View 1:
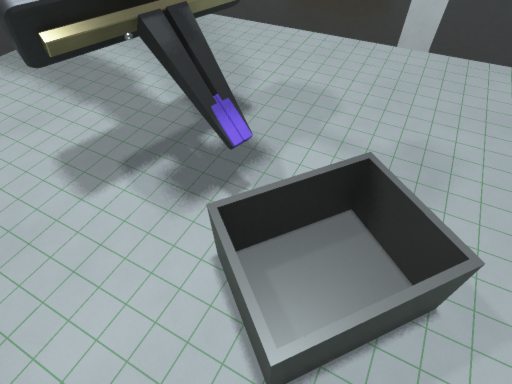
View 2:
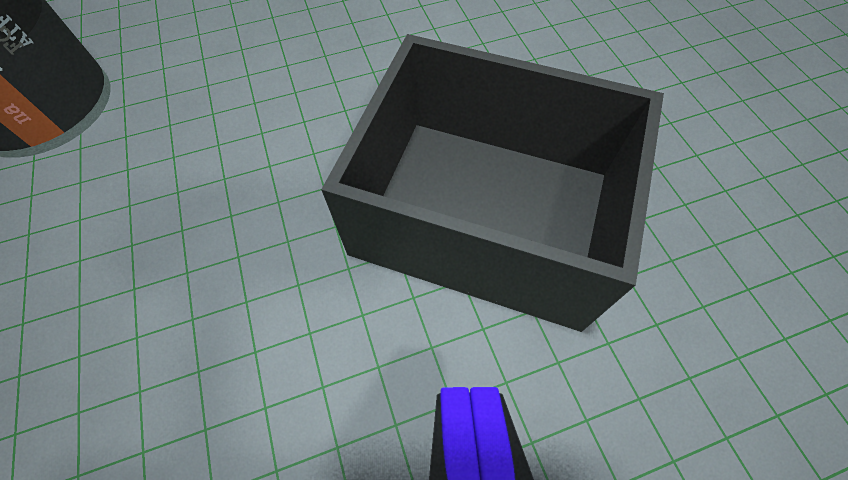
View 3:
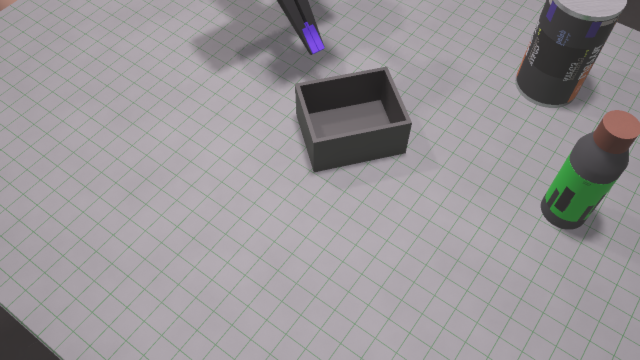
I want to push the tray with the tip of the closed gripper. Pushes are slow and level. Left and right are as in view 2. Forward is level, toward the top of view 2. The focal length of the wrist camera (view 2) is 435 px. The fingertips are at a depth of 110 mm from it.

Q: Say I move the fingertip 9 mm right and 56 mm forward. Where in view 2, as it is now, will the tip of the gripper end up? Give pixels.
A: [490, 209]

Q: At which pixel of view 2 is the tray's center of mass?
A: [491, 188]

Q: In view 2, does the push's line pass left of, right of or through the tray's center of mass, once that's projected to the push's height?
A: Through it

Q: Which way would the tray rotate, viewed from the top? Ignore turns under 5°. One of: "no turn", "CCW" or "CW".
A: no turn
